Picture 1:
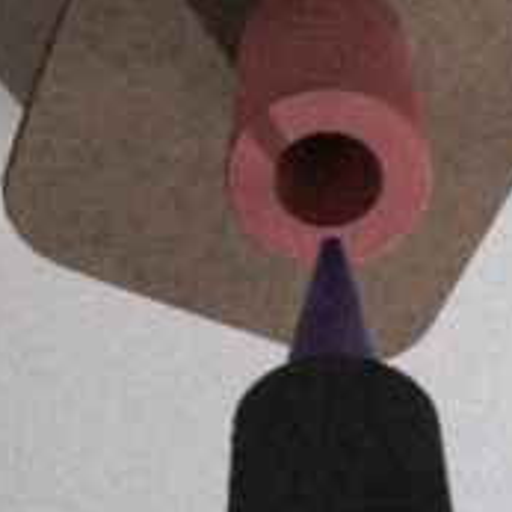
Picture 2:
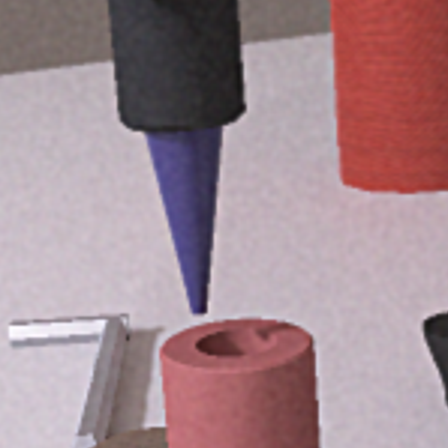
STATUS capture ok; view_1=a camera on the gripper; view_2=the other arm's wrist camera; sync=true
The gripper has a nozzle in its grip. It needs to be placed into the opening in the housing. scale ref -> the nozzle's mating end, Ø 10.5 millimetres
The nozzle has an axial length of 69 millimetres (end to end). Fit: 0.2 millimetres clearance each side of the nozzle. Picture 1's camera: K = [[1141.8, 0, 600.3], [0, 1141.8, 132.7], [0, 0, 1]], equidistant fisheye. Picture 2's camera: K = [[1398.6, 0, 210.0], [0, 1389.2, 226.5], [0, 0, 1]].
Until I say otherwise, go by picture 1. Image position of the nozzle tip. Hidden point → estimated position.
[331, 245]

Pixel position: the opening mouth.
[328, 180]

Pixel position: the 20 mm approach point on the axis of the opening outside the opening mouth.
[333, 302]

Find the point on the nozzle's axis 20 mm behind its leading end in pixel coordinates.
[334, 380]

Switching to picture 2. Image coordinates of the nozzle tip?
[199, 312]

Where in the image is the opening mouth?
[236, 342]

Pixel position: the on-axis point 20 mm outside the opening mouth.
[225, 196]

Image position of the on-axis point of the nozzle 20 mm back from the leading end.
[186, 165]

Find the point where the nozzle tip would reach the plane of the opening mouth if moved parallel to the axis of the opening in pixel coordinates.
[201, 343]

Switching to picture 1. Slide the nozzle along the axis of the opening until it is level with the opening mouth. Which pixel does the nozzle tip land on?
[330, 221]

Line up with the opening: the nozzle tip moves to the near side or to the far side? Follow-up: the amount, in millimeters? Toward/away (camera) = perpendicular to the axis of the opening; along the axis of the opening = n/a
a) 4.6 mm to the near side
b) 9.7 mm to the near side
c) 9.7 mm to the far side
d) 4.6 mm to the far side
a

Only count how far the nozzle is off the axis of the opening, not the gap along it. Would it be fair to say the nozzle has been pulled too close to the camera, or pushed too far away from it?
pushed

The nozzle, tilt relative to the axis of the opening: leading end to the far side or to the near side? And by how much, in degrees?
0°

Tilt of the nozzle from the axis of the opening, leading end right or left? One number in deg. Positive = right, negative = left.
1

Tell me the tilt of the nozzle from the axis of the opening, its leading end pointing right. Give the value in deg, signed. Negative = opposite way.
1
